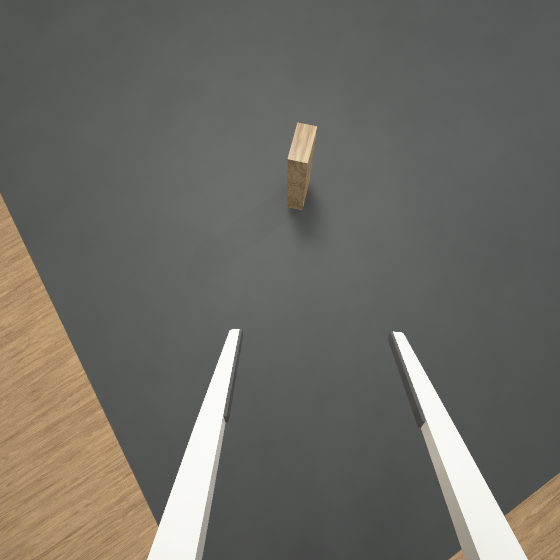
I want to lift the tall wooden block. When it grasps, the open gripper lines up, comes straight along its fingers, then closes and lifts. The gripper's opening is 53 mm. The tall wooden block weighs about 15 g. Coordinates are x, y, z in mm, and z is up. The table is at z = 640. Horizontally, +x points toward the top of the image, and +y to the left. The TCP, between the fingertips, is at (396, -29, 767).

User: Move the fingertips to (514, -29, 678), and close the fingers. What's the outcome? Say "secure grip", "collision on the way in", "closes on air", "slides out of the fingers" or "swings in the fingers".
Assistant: secure grip

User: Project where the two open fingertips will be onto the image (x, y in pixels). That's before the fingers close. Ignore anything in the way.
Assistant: (265, 175) and (335, 175)

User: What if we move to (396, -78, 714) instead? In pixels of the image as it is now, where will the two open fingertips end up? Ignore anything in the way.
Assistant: (348, 332) and (446, 334)

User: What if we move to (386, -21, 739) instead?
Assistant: (234, 353) and (350, 355)

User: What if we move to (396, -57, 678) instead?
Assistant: (305, 332) and (384, 334)

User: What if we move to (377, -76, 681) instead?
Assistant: (335, 361) and (417, 362)
